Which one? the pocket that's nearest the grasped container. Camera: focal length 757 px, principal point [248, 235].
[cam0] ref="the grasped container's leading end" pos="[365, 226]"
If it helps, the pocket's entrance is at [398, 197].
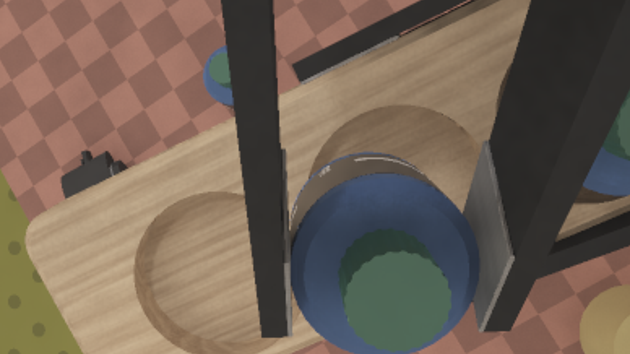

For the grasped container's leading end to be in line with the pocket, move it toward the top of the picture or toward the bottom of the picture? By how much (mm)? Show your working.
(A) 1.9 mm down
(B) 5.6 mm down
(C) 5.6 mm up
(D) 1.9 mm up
Leading end at [365, 226], pocket at [398, 197]
Gap along the axis ≈ 18.9 mm
Pushed straight in, it lands at [360, 206]
Its miss has a component of 9.1 px toward the bottom of the picture
Scale that way ≈ 4.73 px/mm
Offset = 9.1 / 4.73 = 1.9 mm
Answer: D
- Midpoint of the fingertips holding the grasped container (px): [379, 278]
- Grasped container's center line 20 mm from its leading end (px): [378, 256]
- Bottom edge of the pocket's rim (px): [394, 285]
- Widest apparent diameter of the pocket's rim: 187 px
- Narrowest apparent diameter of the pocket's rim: 178 px
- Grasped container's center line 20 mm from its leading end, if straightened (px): [373, 254]
